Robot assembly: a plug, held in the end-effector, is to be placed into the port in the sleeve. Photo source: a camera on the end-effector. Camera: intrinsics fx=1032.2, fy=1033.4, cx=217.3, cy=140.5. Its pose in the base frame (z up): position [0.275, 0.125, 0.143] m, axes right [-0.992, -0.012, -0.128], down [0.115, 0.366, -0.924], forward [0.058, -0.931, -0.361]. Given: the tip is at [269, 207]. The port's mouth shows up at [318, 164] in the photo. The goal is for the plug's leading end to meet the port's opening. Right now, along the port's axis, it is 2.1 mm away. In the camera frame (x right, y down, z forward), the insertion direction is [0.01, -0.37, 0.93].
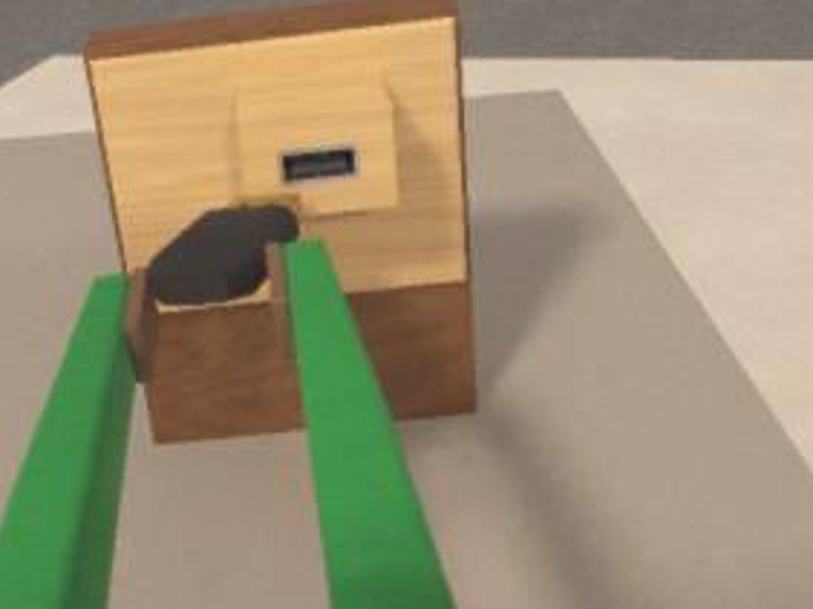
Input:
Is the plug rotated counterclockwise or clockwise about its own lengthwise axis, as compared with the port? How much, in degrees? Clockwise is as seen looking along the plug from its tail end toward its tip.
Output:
counterclockwise, 3.9°
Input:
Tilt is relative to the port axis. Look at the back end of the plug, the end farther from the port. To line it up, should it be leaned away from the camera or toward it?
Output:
Away
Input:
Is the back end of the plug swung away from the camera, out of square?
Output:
No
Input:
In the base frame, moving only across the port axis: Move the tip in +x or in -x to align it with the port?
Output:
-x
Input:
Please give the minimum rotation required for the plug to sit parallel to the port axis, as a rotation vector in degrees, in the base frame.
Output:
[-10, 0, 17]
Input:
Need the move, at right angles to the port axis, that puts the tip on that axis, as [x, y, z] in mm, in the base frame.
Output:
[-9.4, 0.0, 6.0]
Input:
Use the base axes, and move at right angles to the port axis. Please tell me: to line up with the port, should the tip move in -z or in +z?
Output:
+z
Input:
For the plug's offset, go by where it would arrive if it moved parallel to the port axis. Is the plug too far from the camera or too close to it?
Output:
Too far from the camera, by 5.7 mm.
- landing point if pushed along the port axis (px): [268, 202]
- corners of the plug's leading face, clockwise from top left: [234, 197], [300, 192], [304, 217], [238, 221]
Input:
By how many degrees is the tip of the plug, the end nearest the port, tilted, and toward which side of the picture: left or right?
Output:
16.6° to the right
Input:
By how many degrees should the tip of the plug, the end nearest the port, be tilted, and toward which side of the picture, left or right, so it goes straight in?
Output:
16.6° to the left
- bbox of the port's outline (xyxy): [281, 147, 355, 181]
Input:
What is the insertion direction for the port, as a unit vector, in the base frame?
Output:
[0.00, -1.00, 0.00]
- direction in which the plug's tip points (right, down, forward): [0.32, -0.22, 0.92]
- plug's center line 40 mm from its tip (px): [189, 288]
